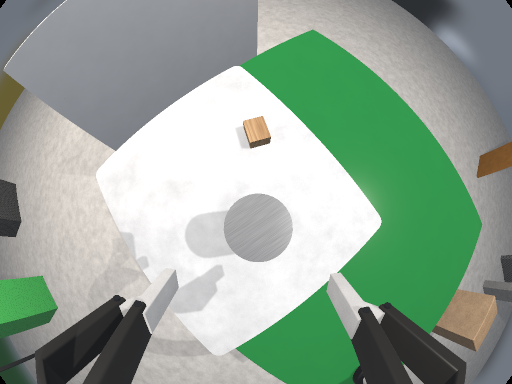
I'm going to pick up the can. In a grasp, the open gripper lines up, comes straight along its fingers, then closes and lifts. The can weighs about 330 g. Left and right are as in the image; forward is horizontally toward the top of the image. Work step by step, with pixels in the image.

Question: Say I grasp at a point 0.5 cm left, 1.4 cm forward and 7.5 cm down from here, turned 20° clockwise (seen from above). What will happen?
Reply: Open fingertips: [201, 233] and [295, 270]
Their height above the table: 9.9 cm
Way in: clear.
The fingers overlap it by 2.3 cm from their tips.
They meet a corner or a slope.
That's too steep for friction to hold.
Answer: It slips out as the fingers close.
